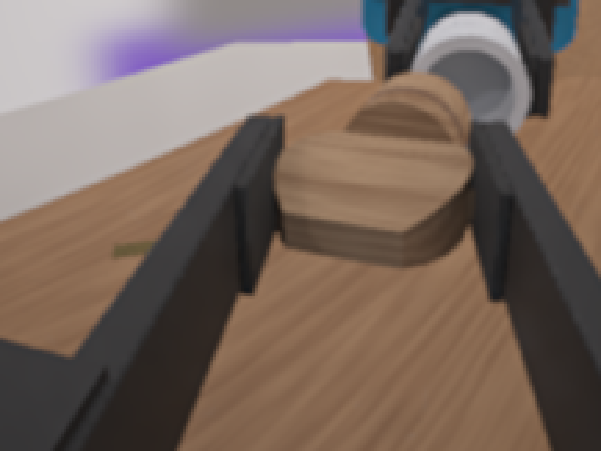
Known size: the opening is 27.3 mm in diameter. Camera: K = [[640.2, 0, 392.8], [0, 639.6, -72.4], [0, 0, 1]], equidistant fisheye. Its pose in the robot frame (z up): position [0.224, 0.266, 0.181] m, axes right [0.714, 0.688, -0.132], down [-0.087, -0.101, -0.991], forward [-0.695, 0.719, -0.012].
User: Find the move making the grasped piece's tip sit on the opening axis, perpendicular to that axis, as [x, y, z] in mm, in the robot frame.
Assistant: [9.7, 7.4, 0.8]
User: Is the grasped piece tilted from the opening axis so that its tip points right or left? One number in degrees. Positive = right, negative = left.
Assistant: 7
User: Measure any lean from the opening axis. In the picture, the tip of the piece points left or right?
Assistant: right
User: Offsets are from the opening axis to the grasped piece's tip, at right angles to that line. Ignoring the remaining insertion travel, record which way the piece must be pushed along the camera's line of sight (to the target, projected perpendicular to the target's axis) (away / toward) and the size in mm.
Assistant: Toward, 3.9 mm
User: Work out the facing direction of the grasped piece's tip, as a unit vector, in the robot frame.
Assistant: [-0.49, 0.87, 0.01]
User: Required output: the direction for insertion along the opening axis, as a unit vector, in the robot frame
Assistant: [-0.60, 0.80, -0.03]
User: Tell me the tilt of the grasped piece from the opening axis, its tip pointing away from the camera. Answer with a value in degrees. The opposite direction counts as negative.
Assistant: -4
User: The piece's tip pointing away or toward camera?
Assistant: toward
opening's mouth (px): [467, 96]
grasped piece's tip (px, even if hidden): [420, 119]
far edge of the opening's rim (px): [460, 141]
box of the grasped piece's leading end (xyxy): [373, 73, 469, 164]
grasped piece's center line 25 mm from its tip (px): [396, 157]
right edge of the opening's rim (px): [515, 102]
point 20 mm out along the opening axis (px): [467, 116]
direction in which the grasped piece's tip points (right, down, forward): [0.25, -0.06, 0.97]
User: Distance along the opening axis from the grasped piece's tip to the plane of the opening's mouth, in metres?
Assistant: Hard to tell at this size: about 0.0120 to 0.0320 m. A closer look would settle it.
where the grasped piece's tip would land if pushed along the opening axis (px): [425, 103]
